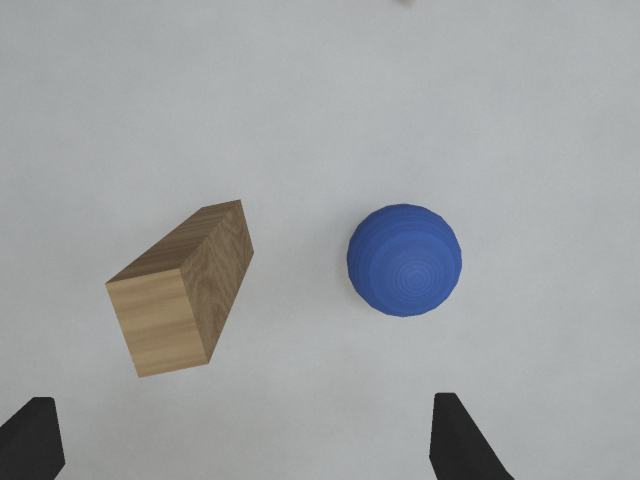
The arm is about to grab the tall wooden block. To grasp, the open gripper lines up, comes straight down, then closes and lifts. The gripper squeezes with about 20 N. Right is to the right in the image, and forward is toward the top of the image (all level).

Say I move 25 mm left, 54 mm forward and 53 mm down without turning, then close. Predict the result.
It slips out as the fingers close.

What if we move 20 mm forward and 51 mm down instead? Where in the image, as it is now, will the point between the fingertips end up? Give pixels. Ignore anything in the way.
(263, 299)

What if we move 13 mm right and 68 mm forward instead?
(289, 200)
